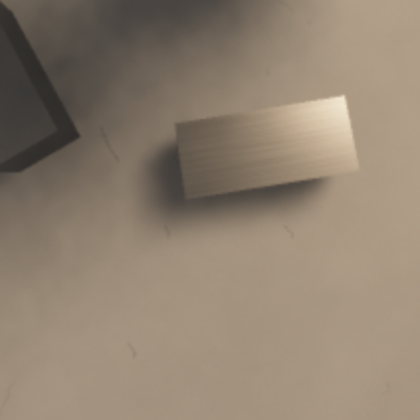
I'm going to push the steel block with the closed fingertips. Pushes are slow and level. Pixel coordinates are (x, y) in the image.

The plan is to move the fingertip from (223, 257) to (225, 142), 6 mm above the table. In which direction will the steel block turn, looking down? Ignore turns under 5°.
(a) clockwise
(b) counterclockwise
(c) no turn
a
